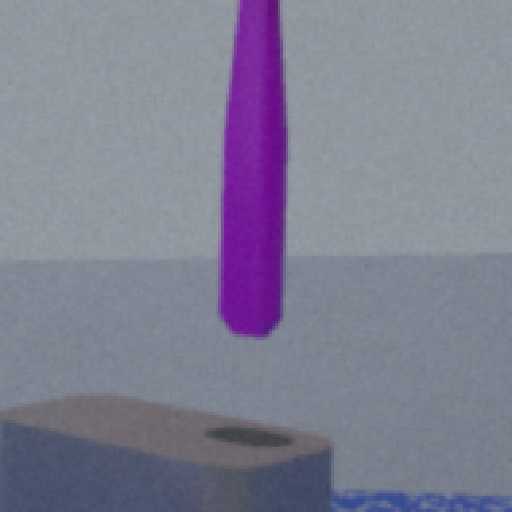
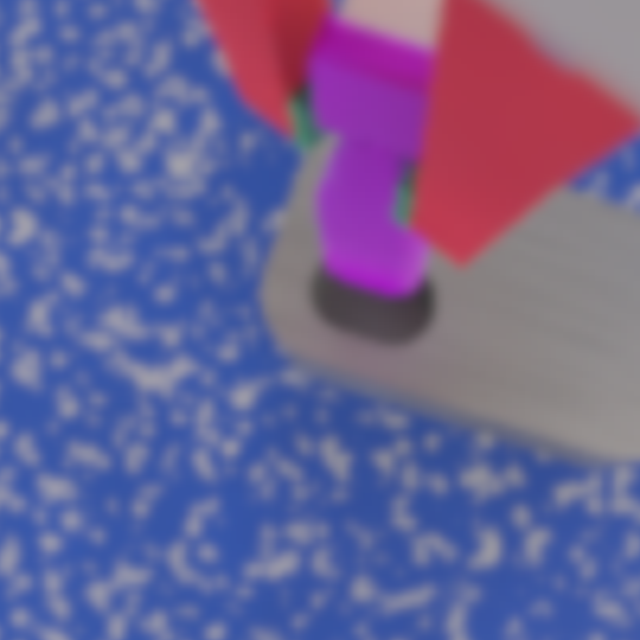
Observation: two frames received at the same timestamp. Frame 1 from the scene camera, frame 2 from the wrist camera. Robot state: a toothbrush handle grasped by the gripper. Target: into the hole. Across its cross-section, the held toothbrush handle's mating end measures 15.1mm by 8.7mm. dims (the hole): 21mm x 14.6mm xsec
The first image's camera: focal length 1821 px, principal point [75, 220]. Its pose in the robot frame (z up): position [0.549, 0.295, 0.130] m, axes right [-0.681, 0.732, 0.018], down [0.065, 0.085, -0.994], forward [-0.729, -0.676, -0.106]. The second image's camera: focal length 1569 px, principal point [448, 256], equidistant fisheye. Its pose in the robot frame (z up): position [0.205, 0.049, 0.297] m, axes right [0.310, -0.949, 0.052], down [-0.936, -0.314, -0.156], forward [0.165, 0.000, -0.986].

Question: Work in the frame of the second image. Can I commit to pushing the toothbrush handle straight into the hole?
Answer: Yes. It's lined up and straight, so push it straight in.
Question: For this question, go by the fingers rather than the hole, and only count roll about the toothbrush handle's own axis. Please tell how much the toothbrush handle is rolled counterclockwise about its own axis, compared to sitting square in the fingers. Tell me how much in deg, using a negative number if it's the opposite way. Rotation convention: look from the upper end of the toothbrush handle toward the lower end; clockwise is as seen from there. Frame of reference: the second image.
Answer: 19
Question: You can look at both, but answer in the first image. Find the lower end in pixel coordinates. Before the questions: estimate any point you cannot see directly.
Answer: [249, 334]
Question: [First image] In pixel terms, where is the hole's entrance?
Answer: [249, 437]
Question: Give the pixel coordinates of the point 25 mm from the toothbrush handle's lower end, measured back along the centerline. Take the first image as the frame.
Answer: [253, 219]
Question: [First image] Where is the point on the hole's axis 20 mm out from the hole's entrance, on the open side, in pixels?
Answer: [252, 346]
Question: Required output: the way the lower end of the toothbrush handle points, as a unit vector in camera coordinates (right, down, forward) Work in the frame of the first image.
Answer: [-0.02, 0.99, 0.11]
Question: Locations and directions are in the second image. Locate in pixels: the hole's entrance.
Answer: [373, 296]
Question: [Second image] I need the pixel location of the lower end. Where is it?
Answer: [373, 262]
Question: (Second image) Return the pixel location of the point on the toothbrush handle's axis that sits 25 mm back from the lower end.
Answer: [374, 234]
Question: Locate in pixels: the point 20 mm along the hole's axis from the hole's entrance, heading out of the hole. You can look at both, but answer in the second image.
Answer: [374, 279]
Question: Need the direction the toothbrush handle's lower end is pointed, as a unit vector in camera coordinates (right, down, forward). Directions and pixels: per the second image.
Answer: [-0.05, 0.16, 0.99]
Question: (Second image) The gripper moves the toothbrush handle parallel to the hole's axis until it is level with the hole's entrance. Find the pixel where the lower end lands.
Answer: [372, 283]
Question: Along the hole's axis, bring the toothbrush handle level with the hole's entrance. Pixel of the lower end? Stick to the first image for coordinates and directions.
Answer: [246, 439]
